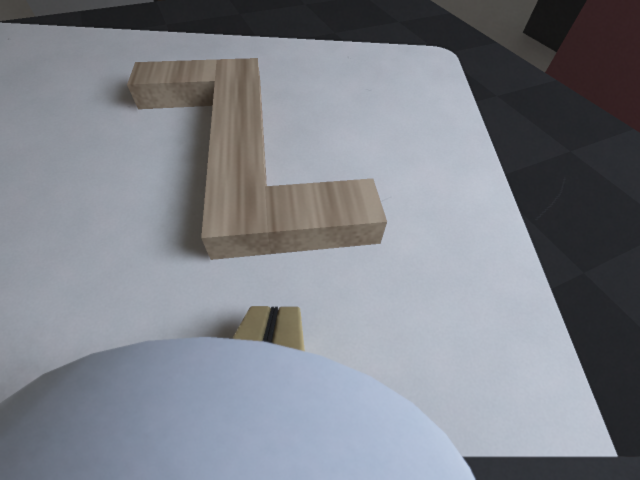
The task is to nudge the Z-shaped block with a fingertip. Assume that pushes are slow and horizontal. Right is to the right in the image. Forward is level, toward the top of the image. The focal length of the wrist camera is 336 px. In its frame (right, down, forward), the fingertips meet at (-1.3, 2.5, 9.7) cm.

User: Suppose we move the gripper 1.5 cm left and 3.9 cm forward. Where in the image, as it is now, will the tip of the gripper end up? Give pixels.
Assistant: (241, 221)

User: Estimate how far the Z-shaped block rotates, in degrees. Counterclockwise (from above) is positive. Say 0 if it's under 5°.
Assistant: 0
